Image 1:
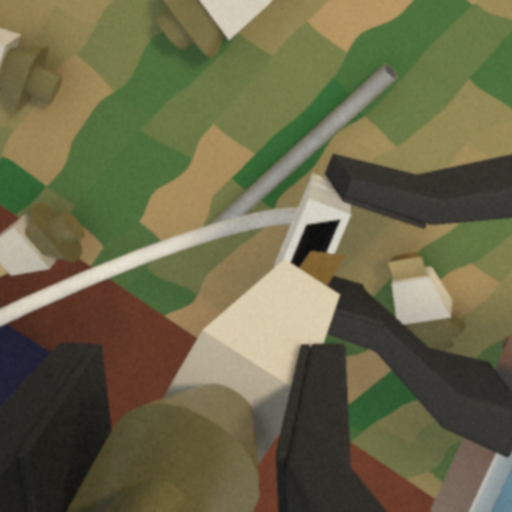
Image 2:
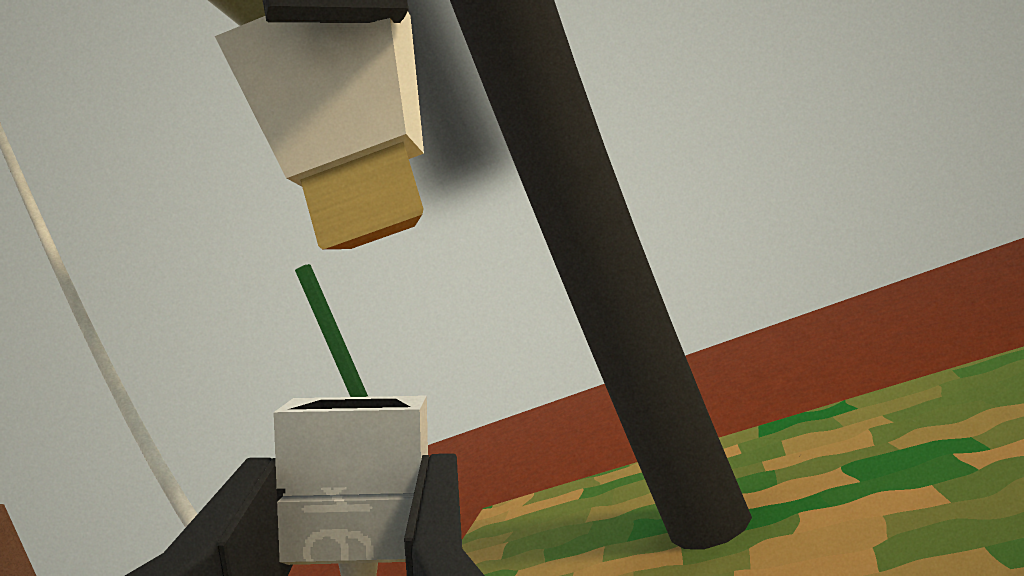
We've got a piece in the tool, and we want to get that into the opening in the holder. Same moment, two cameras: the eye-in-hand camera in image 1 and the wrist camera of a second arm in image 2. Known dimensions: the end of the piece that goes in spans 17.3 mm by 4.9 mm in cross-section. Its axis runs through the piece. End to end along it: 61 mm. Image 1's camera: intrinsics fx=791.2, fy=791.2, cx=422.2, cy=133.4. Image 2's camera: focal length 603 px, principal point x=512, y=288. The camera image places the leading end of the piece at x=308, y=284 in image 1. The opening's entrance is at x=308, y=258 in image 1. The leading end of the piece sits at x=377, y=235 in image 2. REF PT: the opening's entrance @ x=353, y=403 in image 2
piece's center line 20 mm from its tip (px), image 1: x=259, y=358
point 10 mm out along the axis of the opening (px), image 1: x=306, y=275
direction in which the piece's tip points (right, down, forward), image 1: [0.20, -0.33, 0.92]
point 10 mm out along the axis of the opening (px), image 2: x=351, y=340
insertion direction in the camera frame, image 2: [0.01, 1.00, 0.06]
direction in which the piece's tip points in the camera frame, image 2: [0.30, 0.94, -0.14]
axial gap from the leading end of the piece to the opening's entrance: 26.2 mm
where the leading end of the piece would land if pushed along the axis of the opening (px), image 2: x=382, y=401
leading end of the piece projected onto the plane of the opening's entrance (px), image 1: x=313, y=236

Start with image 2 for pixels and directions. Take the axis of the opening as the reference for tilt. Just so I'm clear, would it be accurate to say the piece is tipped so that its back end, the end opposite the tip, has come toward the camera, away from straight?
No

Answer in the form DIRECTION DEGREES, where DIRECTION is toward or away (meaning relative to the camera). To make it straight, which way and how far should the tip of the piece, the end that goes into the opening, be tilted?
away 15.7

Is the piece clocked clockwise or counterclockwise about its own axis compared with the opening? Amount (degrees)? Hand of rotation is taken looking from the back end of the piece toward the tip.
8.0° clockwise

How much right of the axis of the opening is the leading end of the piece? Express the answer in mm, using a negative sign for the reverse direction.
4.4

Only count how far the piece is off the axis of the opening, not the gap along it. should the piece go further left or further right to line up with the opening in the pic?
further left

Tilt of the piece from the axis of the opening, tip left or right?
right

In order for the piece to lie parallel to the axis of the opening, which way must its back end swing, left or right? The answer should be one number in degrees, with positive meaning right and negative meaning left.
13.2
